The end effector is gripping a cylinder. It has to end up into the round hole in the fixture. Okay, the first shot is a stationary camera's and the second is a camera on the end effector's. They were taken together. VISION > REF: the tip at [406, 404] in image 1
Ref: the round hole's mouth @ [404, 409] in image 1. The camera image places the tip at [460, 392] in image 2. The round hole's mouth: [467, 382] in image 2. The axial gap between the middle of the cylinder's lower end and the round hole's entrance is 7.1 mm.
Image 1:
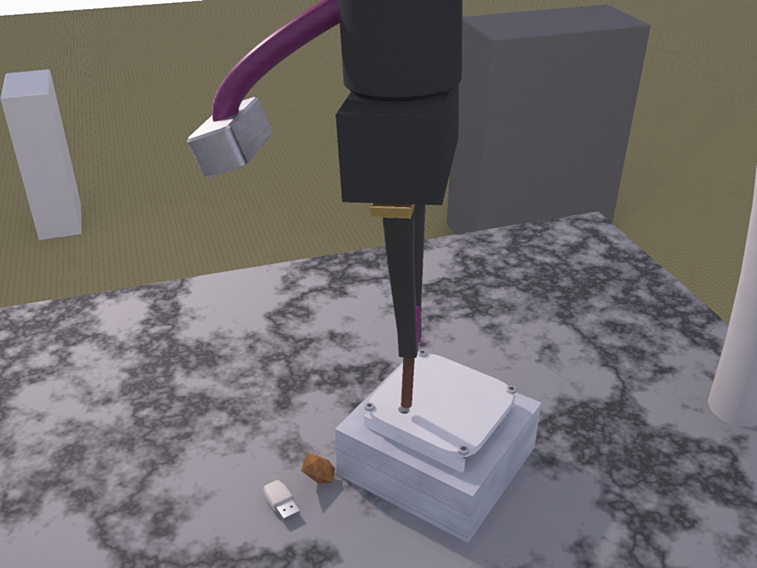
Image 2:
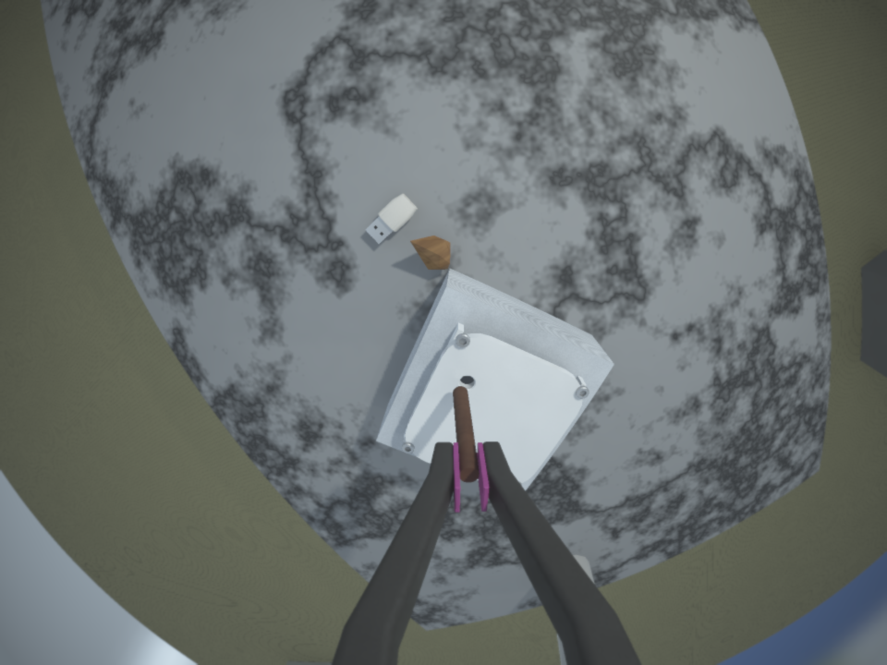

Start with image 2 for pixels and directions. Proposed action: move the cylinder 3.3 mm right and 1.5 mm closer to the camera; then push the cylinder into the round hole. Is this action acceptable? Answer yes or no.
No. Swing the cylinder's rear end 4.0 degrees left, pivoting on its tip. Then make that move, and guide it straight in.
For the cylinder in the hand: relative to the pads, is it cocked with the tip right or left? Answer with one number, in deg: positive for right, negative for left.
-1.1
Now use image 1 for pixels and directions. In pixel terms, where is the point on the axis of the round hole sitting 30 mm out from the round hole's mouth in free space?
[405, 374]
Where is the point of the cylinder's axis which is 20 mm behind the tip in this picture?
[407, 380]
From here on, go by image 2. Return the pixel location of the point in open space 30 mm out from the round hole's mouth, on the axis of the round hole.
[467, 416]
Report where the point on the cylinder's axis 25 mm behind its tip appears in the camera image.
[463, 422]
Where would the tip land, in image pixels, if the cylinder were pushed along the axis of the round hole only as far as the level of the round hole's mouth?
[460, 385]
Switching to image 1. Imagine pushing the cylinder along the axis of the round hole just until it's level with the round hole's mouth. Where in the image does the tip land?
[406, 412]
